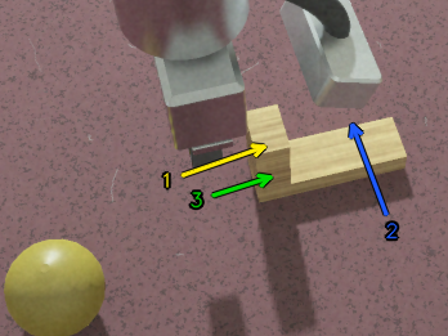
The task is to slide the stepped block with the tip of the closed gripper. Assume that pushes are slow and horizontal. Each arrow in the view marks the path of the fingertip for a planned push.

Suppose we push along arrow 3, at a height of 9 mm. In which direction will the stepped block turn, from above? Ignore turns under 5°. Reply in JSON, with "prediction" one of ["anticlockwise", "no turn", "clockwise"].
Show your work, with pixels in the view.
The push goes from (213, 195) to (269, 177).
In the view, it goes mostly right.
The center of mass is at (304, 155). Projected to the push's height, it's at (304, 162).
The push's line passes through the center of mass.
Pushing right, through the center of mass, slides it with almost no turn.
Answer: {"prediction": "no turn"}
